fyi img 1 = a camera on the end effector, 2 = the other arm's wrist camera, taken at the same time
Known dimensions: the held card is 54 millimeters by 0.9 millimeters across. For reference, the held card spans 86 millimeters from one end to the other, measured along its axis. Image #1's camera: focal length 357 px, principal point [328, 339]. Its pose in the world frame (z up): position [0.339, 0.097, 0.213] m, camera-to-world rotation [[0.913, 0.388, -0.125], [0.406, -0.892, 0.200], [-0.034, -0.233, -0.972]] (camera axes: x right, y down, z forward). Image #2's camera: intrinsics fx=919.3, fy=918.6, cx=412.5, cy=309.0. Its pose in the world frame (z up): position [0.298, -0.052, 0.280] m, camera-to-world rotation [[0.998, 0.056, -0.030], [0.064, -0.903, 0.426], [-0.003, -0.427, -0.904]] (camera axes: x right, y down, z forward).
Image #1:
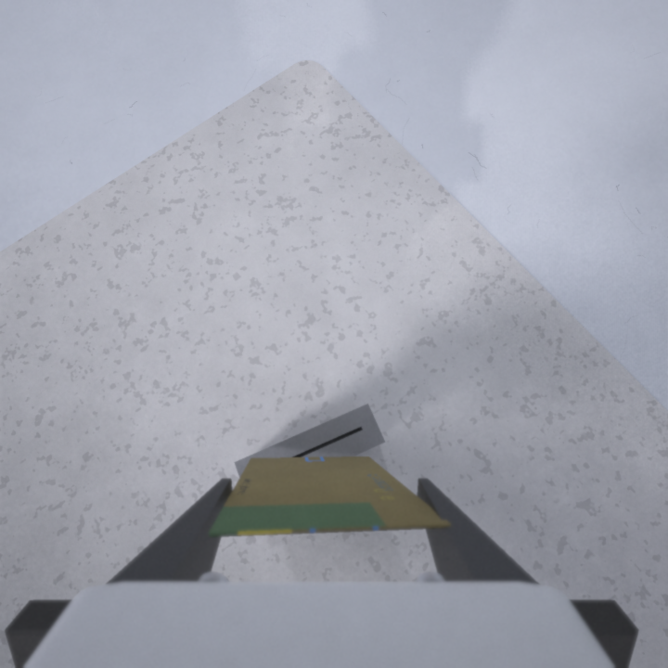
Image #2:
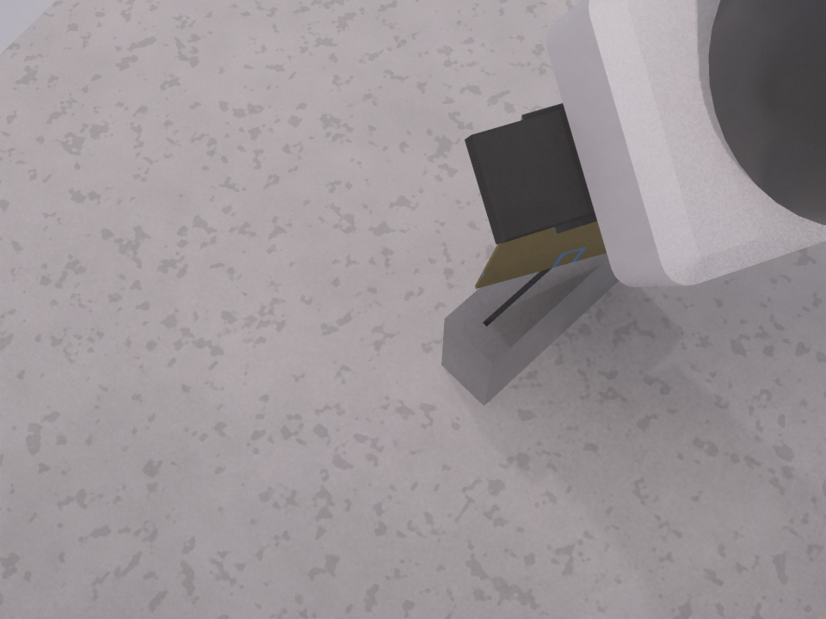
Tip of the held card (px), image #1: [310, 458]
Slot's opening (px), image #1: [309, 451]
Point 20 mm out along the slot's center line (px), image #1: [304, 455]
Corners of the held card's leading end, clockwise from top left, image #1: [254, 457], [365, 456], [365, 458], [253, 460]
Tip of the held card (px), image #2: [558, 264]
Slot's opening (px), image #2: [549, 266]
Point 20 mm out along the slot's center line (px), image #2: [558, 233]
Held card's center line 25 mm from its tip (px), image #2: [587, 224]
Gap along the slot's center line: 4.9 mm
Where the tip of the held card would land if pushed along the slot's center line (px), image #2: [556, 272]
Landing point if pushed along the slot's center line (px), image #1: [311, 457]

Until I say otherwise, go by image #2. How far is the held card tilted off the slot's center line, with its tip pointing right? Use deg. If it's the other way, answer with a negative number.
-10

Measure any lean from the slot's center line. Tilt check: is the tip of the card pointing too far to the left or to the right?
left

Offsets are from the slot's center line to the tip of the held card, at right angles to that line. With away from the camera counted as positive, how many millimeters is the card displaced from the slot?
-1.2 mm

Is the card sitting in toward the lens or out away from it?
in

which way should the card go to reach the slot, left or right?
left

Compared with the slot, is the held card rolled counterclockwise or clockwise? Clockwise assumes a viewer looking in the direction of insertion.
Clockwise

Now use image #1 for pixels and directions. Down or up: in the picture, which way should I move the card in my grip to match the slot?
up

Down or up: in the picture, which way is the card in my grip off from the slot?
down

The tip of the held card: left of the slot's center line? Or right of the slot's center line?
Right

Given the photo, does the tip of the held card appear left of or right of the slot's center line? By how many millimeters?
Right, 1.2 mm
